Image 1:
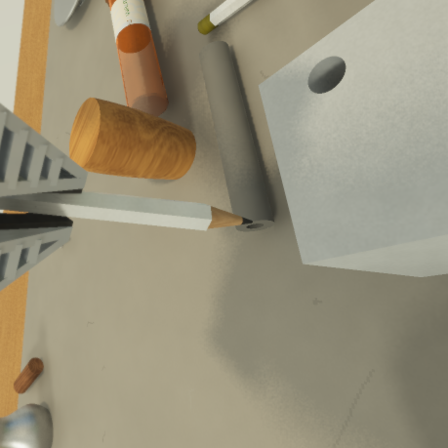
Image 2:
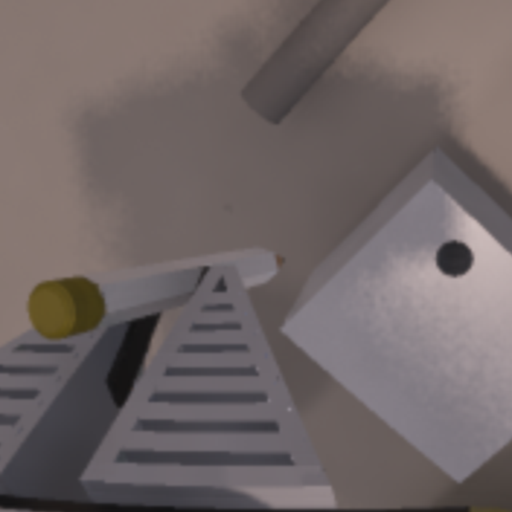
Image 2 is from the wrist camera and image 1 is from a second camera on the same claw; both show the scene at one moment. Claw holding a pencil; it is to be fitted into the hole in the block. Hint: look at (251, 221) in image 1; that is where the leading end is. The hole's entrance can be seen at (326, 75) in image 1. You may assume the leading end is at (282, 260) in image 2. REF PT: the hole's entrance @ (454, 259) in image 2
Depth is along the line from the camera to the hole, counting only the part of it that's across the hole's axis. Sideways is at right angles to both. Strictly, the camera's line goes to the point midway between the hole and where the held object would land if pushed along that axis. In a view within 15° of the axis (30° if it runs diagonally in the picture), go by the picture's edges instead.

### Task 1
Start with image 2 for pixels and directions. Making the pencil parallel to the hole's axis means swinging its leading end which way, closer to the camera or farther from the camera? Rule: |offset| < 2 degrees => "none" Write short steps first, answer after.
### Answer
Leading end at (282, 260)
50 mm back along its center line: (182, 282)
If it were straight, that would be at (222, 346)
The difference has a component of 41.1 px closer to the camera
At about 5.44 px/mm, that's 41.1 / 5.44 = 7.6 mm
Its tail end leans asin(7.6 / 50) = 9° that way, so its leading end points farther from the camera
=> closer

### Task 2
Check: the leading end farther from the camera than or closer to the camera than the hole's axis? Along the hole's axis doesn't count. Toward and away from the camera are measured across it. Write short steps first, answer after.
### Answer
Image 2: leading end at (282, 260), hole at (454, 259)
Image 1: leading end at (251, 221), hole at (326, 75)
Let g be the gap along the axis, d the offset away from image 2's camera, and s the offset to the right in image 2
s ≈ -35.1 mm
In image 2 it looks 1.4 mm out along the axis: 0.29 g + 0.9 d + 0.32 s = 1.4
In image 1 it looks -4.9 mm out along the axis: 0.65 g - 0.74 d - 0.15 s = -4.9
Solving: g = 0.2 mm, d = 14.0 mm
=> farther

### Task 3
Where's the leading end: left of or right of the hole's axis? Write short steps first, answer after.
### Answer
Leading end at (282, 260), hole at (454, 259)
Gap along the axis ≈ 0.2 mm
Pushed straight in, it lands at (283, 259)
Its miss has a component of 160.9 px left
Scale that way ≈ 4.59 px/mm
Offset = 160.9 / 4.59 = 35.1 mm
=> left

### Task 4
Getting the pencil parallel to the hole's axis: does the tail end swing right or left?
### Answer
right
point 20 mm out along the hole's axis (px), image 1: (259, 51)
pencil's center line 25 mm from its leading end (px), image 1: (159, 212)
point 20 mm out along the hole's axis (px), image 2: (453, 288)
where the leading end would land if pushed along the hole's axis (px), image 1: (252, 221)
